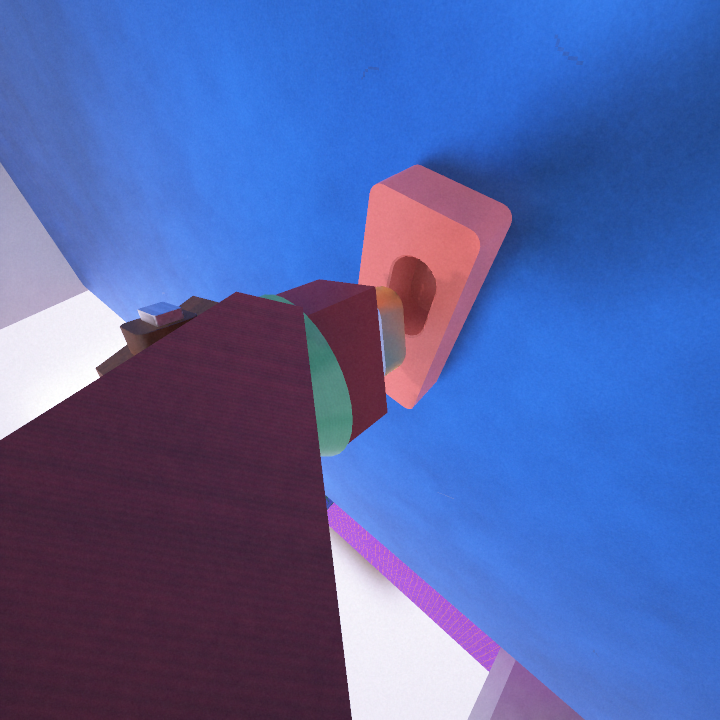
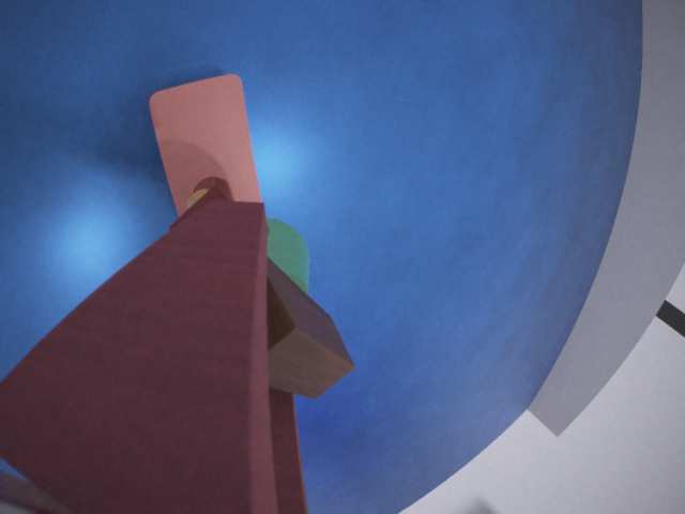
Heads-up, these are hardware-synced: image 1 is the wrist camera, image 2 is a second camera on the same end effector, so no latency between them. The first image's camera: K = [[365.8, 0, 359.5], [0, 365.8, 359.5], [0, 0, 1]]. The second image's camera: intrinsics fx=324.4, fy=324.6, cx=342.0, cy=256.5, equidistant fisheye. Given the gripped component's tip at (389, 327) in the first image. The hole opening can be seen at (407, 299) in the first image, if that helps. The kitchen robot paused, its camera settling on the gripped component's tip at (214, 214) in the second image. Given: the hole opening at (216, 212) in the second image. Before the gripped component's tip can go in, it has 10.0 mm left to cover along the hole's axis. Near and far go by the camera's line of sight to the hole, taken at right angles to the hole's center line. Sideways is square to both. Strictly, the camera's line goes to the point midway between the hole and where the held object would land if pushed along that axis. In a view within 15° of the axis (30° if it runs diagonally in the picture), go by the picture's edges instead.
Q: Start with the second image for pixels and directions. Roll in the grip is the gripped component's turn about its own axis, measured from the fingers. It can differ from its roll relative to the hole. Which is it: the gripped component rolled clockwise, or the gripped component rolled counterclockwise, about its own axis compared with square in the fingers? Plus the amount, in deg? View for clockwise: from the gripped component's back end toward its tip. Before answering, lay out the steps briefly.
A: Across its tip, its midline runs from (203, 224) to (226, 204)
Square in the fingers, that would run from (200, 219) to (228, 209)
So it's rolled about 26° counterclockwise
Answer: Counterclockwise, 26°

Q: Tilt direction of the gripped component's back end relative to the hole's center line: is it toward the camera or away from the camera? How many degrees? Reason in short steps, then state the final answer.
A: If it were straight, the gripped component would be seen about 23° from end-on
It's seen about 34° from end-on
Its back end leans 34 - 23 = 11° away from the camera, so its tip points toward the camera
Answer: Away, 11°

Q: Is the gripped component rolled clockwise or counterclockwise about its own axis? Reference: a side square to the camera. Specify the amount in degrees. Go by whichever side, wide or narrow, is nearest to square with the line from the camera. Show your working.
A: Across its tip, its midline runs from (203, 224) to (226, 204)
Square to the camera, that would run from (201, 221) to (228, 206)
So it's rolled about 15° counterclockwise
Answer: Counterclockwise, 15°

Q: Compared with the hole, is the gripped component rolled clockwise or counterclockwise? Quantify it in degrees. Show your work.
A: Across its tip, its midline runs from (203, 224) to (226, 204)
Matched to the hole, that would run from (200, 219) to (228, 209)
So it's rolled about 26° counterclockwise
Answer: Counterclockwise, 26°

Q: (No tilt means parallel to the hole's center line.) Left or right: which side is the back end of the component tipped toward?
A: Right

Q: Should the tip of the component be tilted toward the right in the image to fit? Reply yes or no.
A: yes

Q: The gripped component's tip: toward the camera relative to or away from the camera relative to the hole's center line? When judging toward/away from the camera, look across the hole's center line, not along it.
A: Toward

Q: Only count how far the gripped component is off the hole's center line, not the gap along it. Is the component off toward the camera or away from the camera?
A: toward the camera
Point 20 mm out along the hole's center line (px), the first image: (365, 333)
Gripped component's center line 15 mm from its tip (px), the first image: (355, 346)
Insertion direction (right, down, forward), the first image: [0.65, -0.56, 0.52]
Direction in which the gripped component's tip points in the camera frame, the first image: [0.67, -0.40, 0.63]
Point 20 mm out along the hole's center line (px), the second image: (225, 233)
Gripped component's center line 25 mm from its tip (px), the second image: (236, 254)
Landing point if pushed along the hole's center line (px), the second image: (210, 205)
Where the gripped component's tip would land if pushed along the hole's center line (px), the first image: (408, 310)

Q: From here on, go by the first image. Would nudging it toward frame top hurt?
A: No

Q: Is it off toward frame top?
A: No
